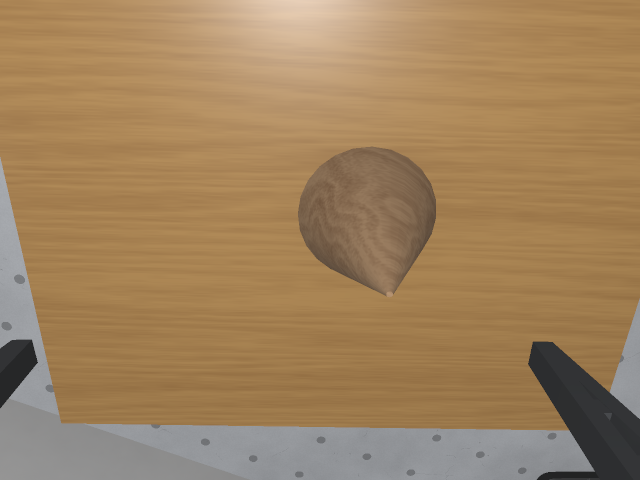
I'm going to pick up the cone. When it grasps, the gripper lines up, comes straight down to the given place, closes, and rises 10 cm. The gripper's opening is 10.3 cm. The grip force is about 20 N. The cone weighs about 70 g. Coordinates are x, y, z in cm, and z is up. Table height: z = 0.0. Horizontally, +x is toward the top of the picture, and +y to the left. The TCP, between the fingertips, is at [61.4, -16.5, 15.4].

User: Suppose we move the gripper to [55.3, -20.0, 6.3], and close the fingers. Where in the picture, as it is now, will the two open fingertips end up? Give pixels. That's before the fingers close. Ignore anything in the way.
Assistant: [261, 340] and [501, 341]

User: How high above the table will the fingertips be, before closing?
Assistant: 6.3 cm

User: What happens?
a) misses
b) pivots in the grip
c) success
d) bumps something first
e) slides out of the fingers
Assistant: a

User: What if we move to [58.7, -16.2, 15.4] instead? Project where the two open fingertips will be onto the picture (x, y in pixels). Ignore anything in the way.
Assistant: [46, 447] and [497, 448]

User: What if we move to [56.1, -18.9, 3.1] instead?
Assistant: [243, 289] and [457, 290]
